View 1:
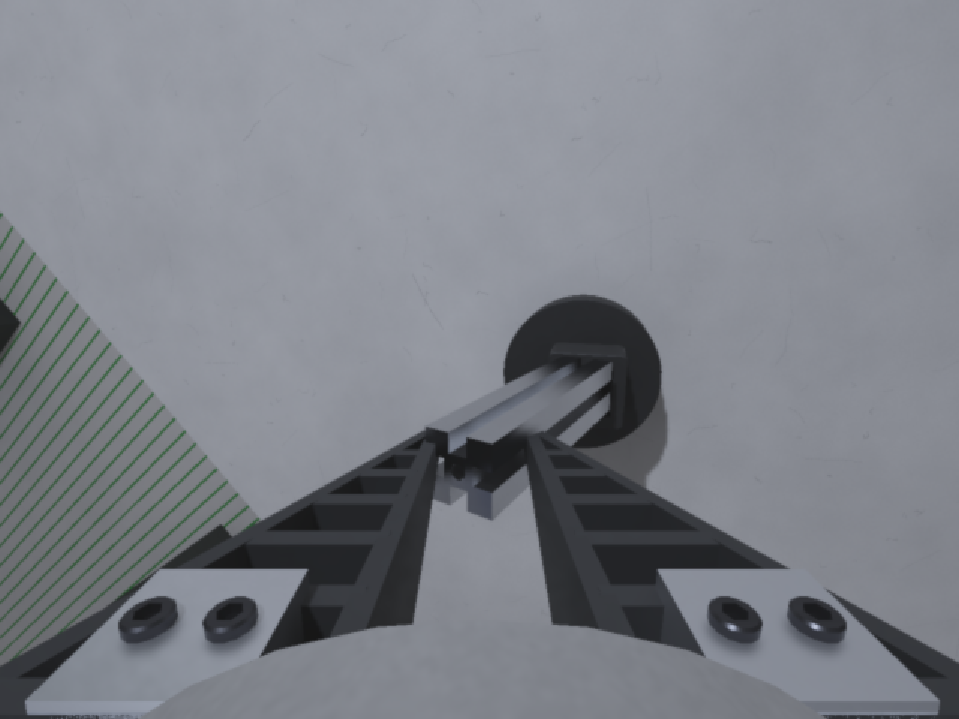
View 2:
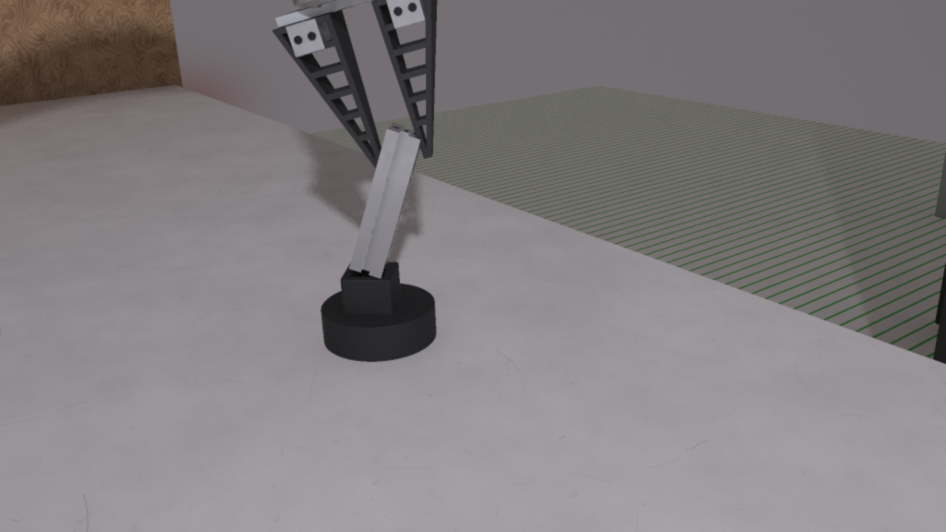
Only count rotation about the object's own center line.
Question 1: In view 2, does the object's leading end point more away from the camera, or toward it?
Away
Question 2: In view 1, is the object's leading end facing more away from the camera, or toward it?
Away
